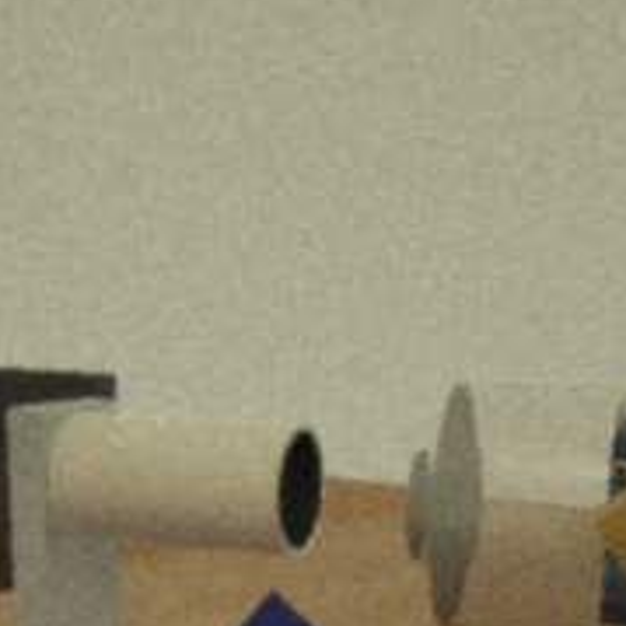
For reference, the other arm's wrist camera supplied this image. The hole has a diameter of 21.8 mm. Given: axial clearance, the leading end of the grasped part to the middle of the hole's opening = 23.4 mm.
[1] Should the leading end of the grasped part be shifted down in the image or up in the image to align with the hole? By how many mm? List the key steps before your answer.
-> Tip at (419, 503), hole at (301, 490)
Gap along the axis ≈ 23.4 mm
Pushed straight in, it lands at (293, 494)
Its miss has a component of 4.5 px down in the image
Scale that way ≈ 5.55 px/mm
Offset = 4.5 / 5.55 = 0.8 mm
Answer: Up, 0.8 mm
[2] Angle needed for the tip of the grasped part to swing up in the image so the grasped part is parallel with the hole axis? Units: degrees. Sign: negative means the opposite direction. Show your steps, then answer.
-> Tip at (419, 503)
20 mm back along its center line: (536, 510)
If it were straight, that would be at (535, 511)
The difference has a component of 1.0 px up in the image
At about 6.03 px/mm, that's 1.0 / 6.03 = 0.2 mm
Its tail end leans asin(0.2 / 20) = 1° that way, so its tip points down in the image
Answer: 1
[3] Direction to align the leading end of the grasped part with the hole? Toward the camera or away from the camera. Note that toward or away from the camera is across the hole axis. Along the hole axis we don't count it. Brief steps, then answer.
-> Tip at (419, 503), hole at (301, 490)
Gap along the axis ≈ 23.4 mm
Pushed straight in, it lands at (293, 494)
Its miss has a component of 8.1 px toward the camera
Scale that way ≈ 2.05 px/mm
Offset = 8.1 / 2.05 = 4.0 mm
Answer: Away
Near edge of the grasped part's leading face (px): (406, 502)
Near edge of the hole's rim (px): (278, 488)
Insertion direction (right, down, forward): [-0.92, -0.09, 0.39]
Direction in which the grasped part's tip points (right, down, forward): [-0.95, -0.08, 0.32]
